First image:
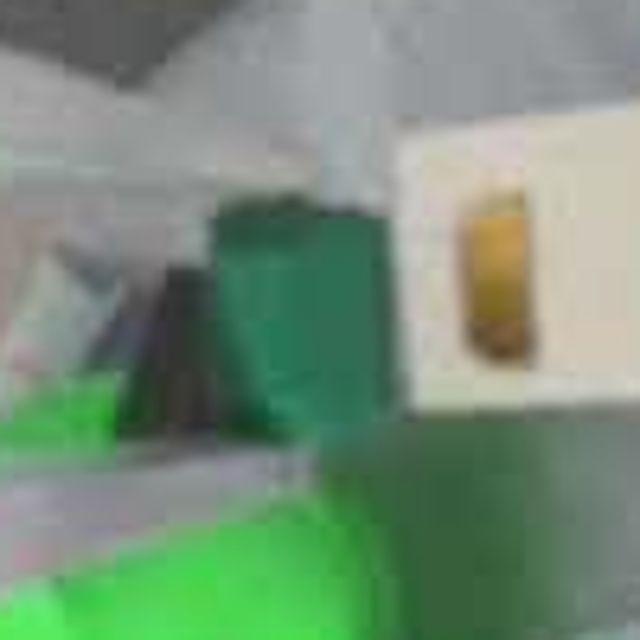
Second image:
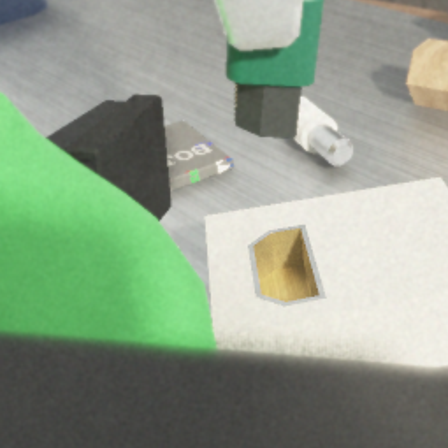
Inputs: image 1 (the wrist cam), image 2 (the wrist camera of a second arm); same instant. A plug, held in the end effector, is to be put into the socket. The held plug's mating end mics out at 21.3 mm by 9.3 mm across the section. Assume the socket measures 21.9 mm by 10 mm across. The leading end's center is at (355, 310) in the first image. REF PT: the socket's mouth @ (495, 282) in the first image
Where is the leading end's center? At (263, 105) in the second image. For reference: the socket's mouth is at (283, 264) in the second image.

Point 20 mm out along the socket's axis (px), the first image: (423, 279)
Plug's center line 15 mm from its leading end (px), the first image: (302, 317)
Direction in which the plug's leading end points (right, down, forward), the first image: [0.39, -0.06, 0.92]
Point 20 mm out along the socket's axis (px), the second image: (274, 172)
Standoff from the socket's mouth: 35 mm
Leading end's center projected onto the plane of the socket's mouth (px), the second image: (280, 277)
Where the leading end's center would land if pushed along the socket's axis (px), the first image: (490, 311)
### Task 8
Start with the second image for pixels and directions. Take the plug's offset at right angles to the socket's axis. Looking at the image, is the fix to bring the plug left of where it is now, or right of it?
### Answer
The fix is to bring it right.
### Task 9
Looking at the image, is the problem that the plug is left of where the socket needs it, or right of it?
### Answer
It's left of it.
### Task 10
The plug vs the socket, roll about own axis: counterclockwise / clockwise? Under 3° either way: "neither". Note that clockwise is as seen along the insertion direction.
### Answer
Clockwise
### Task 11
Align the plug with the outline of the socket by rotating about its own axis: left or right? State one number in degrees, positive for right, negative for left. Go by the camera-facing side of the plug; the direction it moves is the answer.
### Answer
4
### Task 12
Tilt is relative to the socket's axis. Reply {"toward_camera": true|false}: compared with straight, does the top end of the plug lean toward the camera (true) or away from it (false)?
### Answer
{"toward_camera": true}
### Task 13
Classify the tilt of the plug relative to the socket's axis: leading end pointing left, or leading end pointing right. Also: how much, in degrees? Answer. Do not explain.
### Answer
10° left
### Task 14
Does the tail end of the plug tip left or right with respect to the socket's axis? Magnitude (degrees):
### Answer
10° right
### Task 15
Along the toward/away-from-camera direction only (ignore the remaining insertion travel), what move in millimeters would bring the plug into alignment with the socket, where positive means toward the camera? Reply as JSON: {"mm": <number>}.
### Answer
{"mm": -4}
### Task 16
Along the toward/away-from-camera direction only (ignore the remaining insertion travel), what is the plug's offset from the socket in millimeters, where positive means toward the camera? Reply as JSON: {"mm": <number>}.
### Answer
{"mm": 4}
